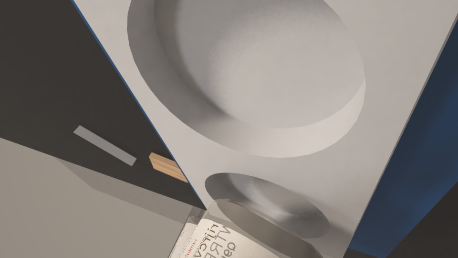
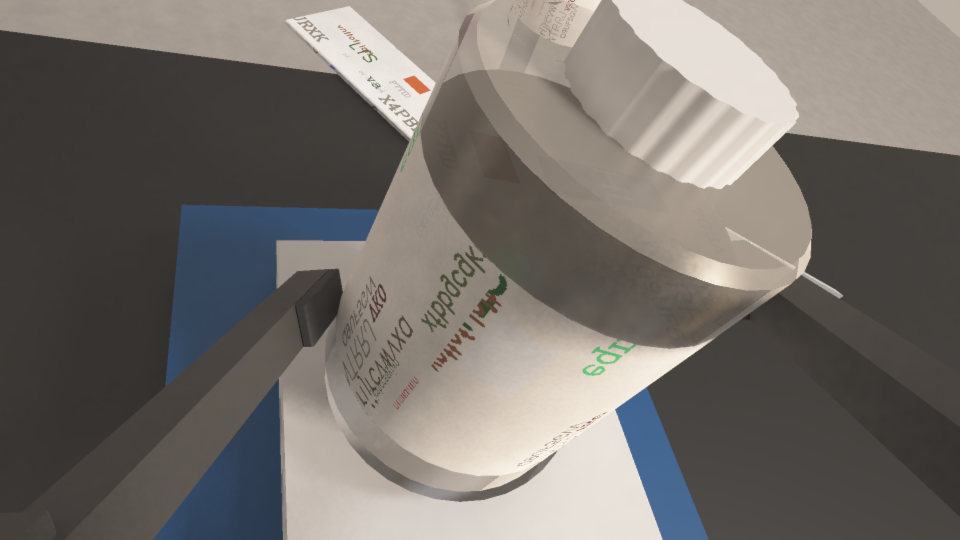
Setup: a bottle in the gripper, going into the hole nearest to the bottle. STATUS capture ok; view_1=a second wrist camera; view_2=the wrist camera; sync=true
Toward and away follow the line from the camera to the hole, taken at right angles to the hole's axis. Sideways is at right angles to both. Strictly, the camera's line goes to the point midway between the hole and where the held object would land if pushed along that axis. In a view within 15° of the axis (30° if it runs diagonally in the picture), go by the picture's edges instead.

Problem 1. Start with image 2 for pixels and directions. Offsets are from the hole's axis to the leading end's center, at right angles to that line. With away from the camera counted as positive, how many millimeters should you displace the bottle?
8.8 mm

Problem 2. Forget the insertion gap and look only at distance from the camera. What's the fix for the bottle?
Move it away from the camera.

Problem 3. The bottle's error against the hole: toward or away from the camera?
Toward

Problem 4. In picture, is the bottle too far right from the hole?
No

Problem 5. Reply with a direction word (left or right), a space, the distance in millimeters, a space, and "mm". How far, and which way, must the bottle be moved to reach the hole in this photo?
right 2.0 mm

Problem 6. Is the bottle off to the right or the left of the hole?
It's off to the left.

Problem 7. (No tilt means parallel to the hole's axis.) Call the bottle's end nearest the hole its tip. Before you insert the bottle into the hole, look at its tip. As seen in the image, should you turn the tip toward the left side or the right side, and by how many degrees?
The right side, 6 degrees

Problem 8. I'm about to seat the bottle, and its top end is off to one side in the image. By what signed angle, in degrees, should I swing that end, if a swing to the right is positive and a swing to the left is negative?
-6°

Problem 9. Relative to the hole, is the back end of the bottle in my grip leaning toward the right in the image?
Yes

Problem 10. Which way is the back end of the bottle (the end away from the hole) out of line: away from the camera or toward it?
Away from the camera
